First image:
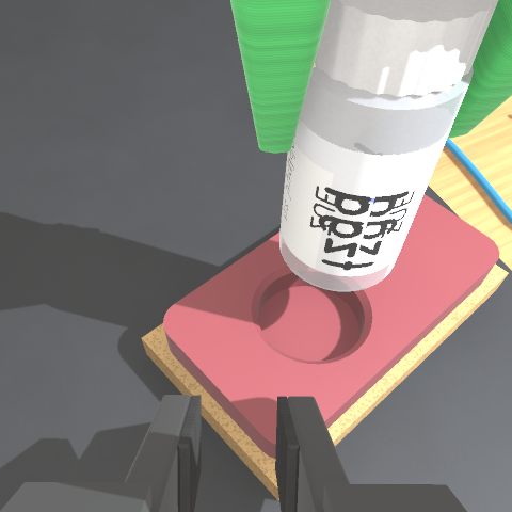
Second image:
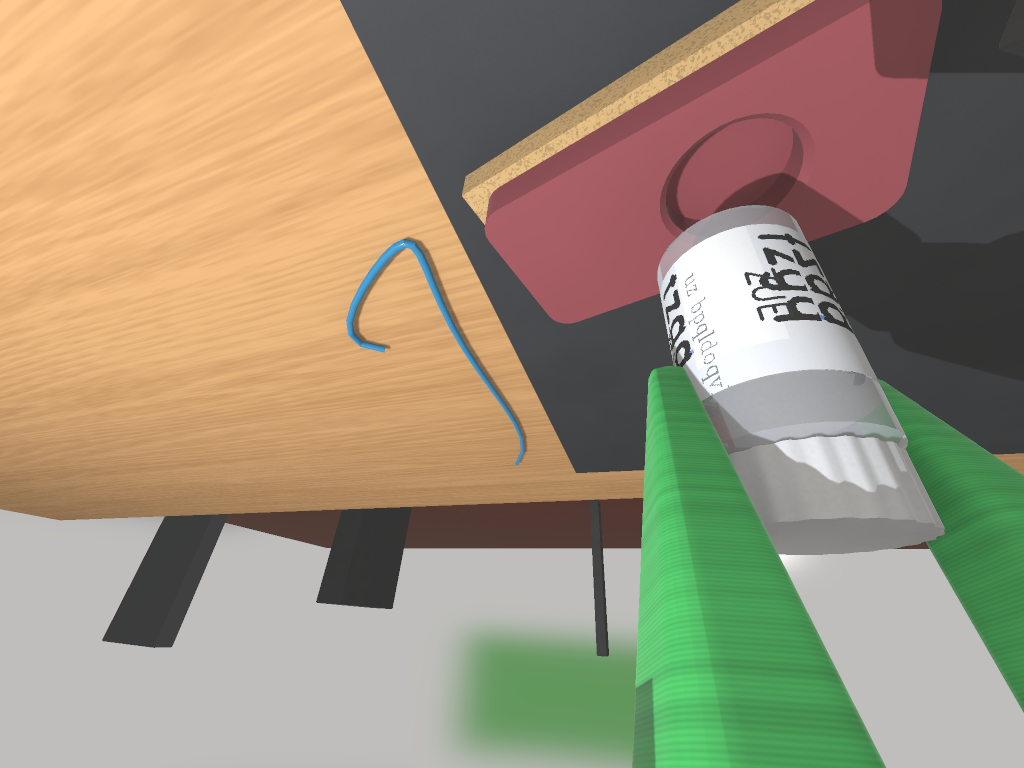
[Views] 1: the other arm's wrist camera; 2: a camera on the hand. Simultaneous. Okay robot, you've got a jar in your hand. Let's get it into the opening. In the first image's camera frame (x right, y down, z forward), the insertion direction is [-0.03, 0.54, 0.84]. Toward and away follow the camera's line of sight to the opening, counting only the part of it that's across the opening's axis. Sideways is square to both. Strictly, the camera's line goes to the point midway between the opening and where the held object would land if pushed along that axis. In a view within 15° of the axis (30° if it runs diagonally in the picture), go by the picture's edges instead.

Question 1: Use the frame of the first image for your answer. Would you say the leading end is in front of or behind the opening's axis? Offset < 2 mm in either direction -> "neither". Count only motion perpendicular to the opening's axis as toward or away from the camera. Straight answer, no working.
Behind
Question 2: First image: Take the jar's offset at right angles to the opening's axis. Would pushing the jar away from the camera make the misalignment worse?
Yes
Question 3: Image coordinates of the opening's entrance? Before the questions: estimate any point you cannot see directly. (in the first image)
(311, 310)
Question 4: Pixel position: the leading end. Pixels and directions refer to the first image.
(336, 248)
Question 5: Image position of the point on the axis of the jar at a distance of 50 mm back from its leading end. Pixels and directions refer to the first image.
(377, 83)
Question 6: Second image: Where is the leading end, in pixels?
(723, 258)
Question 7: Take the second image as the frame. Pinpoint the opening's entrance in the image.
(732, 189)
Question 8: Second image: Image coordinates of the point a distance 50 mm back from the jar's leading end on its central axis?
(780, 433)
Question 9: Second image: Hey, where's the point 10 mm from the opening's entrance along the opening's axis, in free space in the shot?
(740, 211)
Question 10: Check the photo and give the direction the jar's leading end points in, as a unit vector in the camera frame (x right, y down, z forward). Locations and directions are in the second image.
[0.06, -0.85, 0.52]
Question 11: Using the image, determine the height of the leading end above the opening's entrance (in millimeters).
23 mm
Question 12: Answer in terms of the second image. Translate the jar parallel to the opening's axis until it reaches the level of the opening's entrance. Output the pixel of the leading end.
(705, 203)
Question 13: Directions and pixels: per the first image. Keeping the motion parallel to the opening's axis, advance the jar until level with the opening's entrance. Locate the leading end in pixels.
(324, 295)
